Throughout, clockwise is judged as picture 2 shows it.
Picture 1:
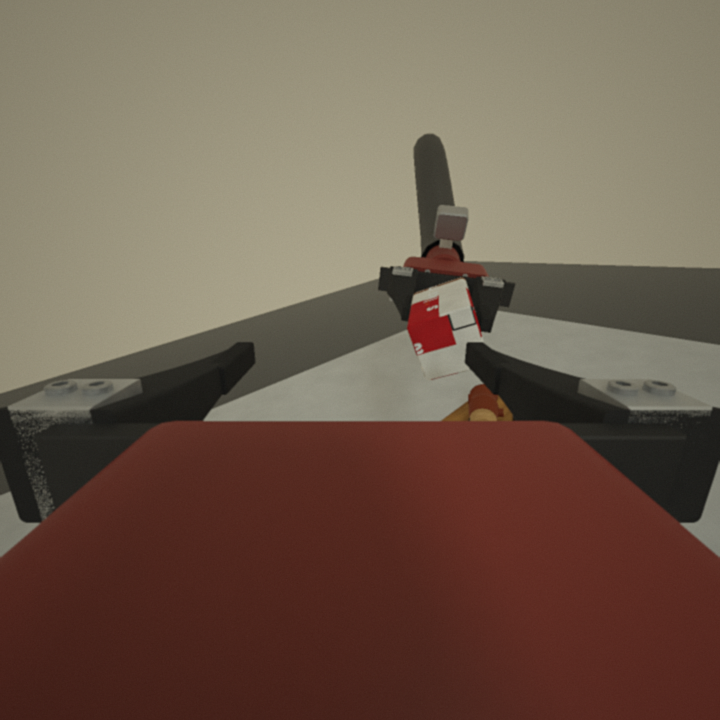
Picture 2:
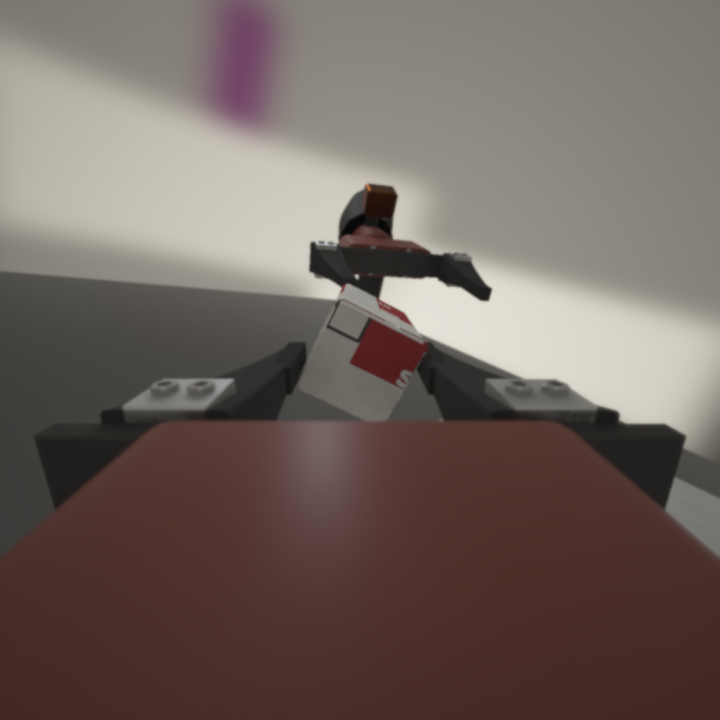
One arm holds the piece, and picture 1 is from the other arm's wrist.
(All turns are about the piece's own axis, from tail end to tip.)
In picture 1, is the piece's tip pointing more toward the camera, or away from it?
Toward

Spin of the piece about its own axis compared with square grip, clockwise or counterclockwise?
Clockwise

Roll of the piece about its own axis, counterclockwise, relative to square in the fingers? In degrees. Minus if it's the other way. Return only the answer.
-27
